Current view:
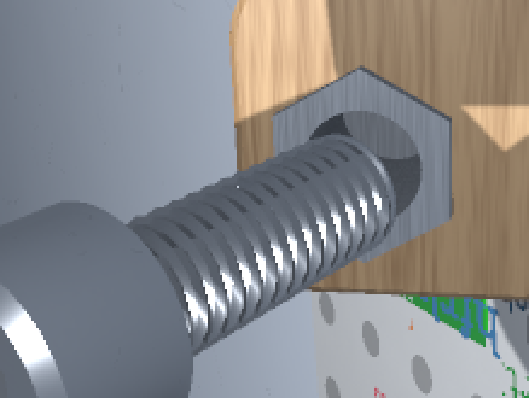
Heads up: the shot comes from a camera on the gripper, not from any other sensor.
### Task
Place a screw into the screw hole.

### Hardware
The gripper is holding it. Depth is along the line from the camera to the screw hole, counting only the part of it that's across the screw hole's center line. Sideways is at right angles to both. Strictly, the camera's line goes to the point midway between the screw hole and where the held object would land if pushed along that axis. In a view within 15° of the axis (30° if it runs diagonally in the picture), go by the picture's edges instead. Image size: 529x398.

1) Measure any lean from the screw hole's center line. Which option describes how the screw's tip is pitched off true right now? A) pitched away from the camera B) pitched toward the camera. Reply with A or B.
B

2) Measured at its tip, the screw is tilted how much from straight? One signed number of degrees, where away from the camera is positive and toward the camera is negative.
-15°

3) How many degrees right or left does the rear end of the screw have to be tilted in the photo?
23° right.

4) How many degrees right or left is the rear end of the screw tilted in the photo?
23° left.
